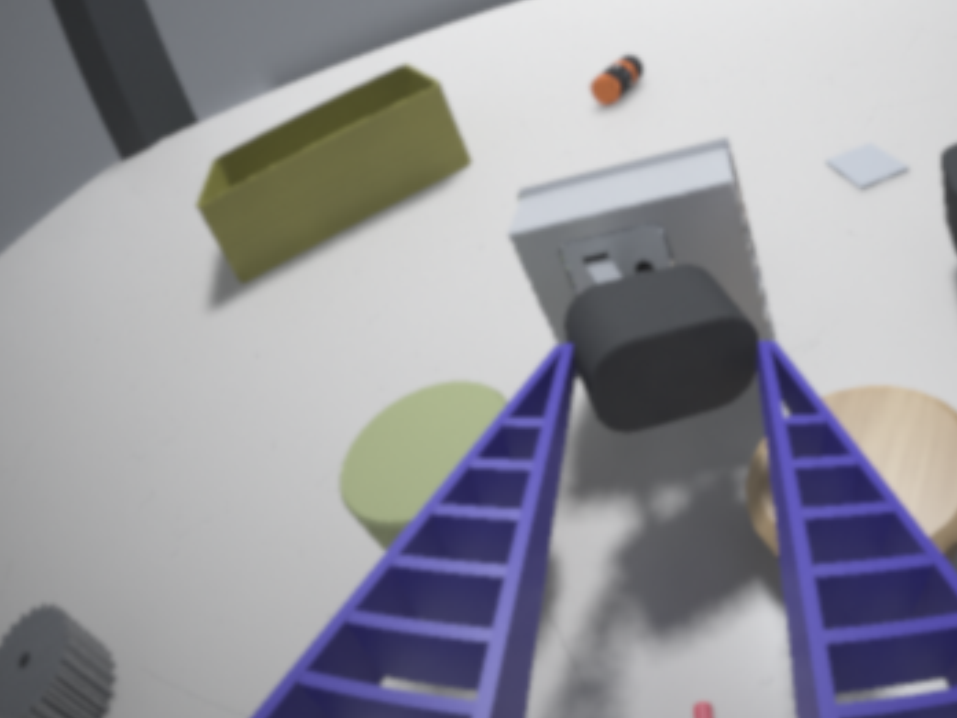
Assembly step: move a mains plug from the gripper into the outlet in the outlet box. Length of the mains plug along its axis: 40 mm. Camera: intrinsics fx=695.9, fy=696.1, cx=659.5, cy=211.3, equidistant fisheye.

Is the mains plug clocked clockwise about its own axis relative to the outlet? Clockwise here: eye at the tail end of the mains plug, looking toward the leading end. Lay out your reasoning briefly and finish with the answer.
Across its leading end, its midline runs from [589, 290] to [651, 276]
Matched to the outlet, that would run from [591, 296] to [650, 270]
So it's rolled about 14° clockwise
Final answer: yes

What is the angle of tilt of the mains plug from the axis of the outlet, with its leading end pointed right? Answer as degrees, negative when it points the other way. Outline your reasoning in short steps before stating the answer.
Leading end at [621, 283]
30 mm back along its center line: [663, 351]
If it were straight, that would be at [613, 362]
The difference has a component of 47.9 px right
At about 4.62 px/mm, that's 47.9 / 4.62 = 10.4 mm
Its tail end leans asin(10.4 / 30) = 20° that way, so its leading end points left
Final answer: -20

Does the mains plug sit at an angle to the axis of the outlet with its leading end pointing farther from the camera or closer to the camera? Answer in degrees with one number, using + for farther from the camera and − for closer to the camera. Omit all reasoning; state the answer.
+6

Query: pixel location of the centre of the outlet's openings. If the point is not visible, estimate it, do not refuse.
[622, 273]

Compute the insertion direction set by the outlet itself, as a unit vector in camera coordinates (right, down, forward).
[0.01, -0.48, 0.88]

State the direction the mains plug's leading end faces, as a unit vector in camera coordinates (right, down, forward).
[-0.35, -0.41, 0.85]

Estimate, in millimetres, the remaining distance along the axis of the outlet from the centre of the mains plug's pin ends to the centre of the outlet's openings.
4.4 mm

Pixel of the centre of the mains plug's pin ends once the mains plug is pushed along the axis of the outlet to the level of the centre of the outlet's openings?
[622, 273]

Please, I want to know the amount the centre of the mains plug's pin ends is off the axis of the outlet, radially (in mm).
0.0 mm
